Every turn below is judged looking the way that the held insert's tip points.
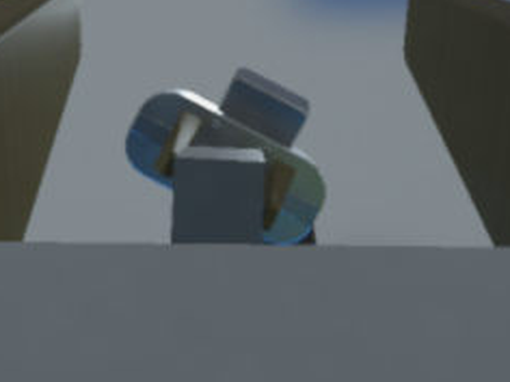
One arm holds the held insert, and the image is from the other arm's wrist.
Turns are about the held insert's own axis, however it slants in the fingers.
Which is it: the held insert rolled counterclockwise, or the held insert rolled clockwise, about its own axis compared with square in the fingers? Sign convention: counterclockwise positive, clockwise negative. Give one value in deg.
-25
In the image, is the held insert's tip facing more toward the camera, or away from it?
toward
